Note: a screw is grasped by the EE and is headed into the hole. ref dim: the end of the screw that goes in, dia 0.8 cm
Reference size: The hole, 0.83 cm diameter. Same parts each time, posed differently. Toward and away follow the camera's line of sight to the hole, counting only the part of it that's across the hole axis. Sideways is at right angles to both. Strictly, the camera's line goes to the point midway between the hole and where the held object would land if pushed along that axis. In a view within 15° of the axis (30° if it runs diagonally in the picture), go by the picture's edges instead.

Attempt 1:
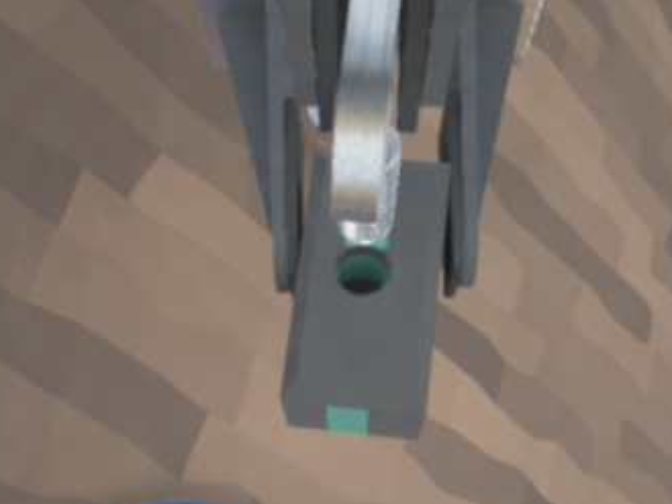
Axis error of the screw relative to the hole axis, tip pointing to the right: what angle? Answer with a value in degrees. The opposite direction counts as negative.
0

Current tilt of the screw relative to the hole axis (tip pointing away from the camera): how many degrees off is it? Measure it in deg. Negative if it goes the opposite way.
0

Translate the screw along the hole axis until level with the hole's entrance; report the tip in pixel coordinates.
(362, 268)

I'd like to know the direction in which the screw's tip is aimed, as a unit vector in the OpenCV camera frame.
[0.06, 0.23, 0.97]

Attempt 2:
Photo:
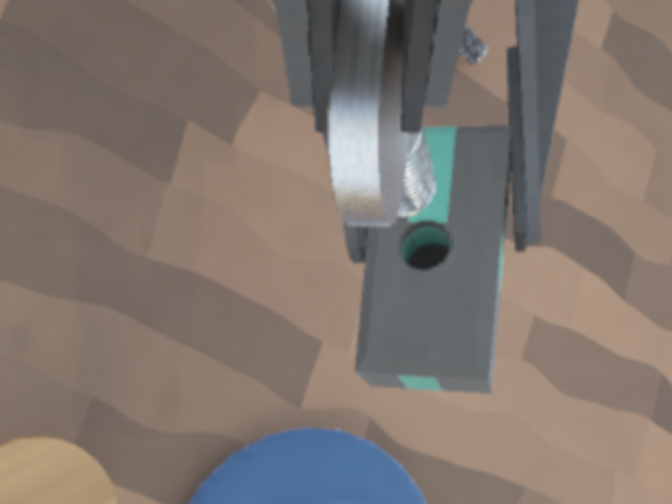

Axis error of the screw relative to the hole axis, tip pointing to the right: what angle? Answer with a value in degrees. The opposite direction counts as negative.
0

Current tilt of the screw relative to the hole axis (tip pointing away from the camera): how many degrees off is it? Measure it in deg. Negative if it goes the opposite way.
0

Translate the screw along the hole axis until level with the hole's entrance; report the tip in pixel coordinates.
(424, 244)

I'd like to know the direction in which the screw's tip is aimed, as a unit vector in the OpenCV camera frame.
[0.25, 0.07, 0.97]

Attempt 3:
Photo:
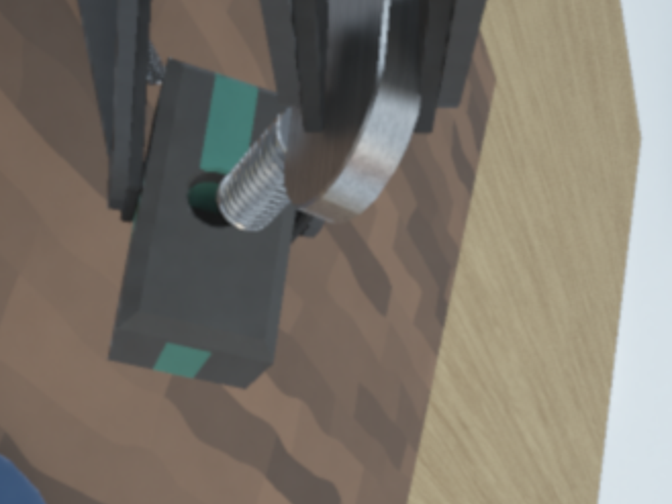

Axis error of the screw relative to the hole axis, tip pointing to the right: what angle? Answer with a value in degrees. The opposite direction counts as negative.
-10

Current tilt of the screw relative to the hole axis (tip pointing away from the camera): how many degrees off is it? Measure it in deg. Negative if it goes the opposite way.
-7

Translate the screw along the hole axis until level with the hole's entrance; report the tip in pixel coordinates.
(229, 229)

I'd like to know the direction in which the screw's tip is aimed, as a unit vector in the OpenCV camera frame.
[-0.50, 0.19, 0.85]

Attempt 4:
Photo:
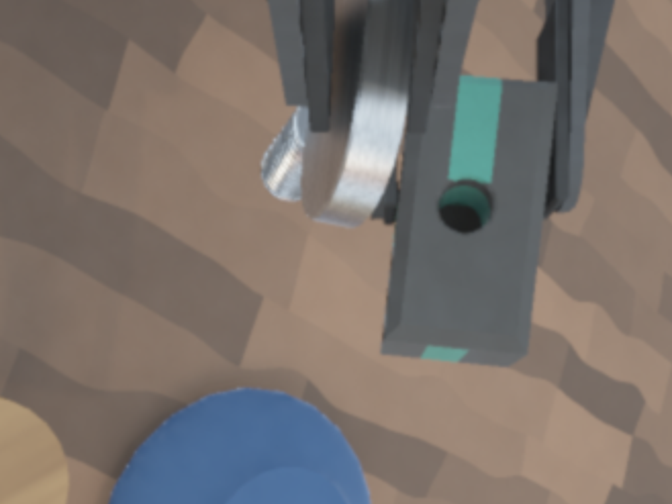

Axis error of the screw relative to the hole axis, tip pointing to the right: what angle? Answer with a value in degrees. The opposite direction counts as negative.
-20

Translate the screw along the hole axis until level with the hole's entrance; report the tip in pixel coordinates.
(296, 207)

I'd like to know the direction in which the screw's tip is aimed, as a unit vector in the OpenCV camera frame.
[-0.29, -0.01, 0.96]

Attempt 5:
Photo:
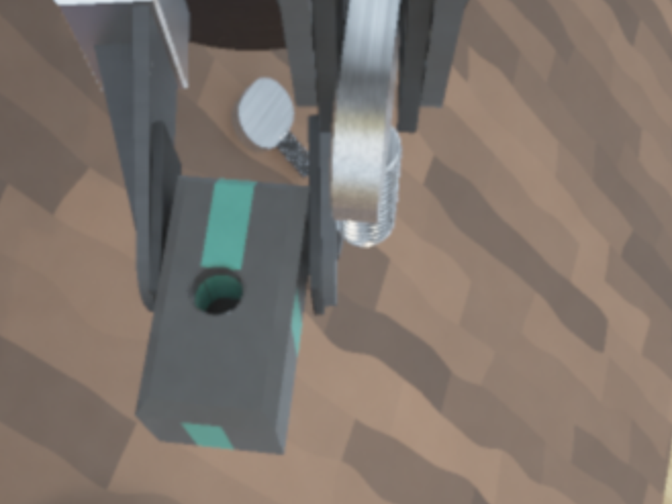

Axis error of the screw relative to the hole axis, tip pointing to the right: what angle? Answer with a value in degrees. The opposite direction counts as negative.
0

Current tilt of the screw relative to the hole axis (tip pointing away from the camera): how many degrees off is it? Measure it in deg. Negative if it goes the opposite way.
-1

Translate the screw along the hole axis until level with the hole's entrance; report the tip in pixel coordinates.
(363, 278)

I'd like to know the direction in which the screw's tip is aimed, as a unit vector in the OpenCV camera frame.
[0.06, 0.24, 0.97]

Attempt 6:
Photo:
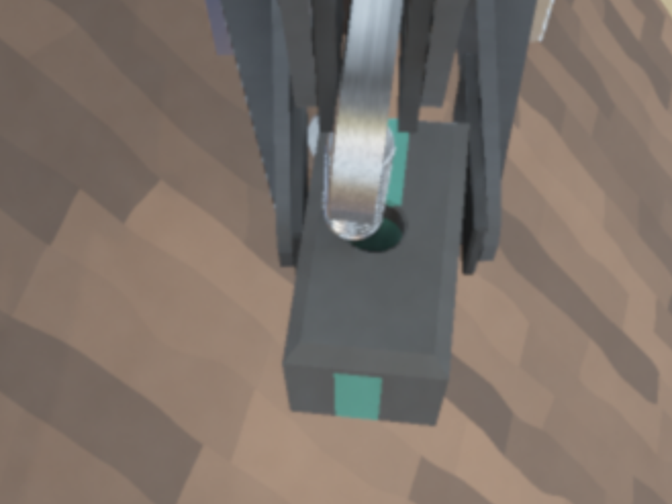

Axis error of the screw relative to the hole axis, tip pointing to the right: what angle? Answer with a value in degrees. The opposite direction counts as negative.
-3

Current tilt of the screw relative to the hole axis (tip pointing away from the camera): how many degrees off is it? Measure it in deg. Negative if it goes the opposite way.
8

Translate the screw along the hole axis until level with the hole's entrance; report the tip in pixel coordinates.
(352, 225)

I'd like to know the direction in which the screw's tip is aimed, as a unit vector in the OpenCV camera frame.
[0.01, 0.20, 0.98]

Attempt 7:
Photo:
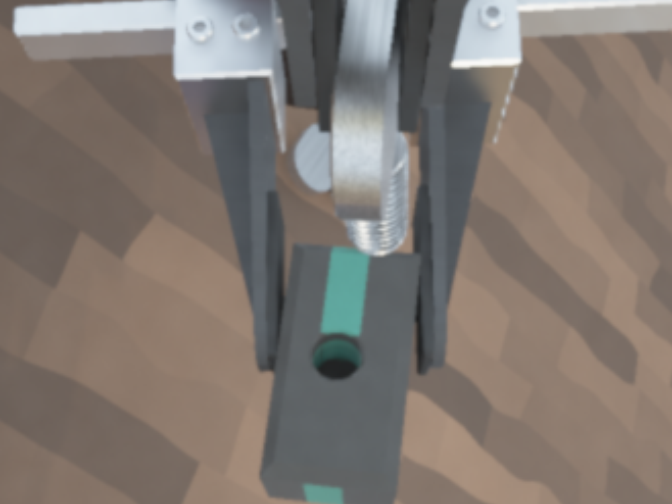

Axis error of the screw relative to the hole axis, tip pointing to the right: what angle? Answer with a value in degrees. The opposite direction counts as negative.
3

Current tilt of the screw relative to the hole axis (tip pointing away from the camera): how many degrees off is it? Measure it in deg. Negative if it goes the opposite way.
-3

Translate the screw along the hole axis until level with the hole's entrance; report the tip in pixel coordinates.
(371, 311)

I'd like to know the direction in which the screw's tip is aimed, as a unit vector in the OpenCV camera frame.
[0.11, 0.30, 0.95]

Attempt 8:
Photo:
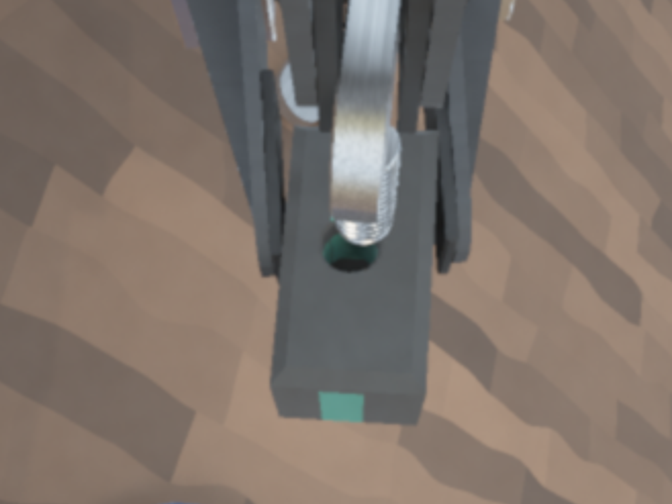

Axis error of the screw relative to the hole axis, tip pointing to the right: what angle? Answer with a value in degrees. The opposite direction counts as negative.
0

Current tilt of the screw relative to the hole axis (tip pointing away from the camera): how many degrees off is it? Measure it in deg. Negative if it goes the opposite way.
0

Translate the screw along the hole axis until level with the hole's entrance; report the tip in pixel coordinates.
(362, 244)

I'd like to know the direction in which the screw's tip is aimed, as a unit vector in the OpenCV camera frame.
[0.06, 0.23, 0.97]
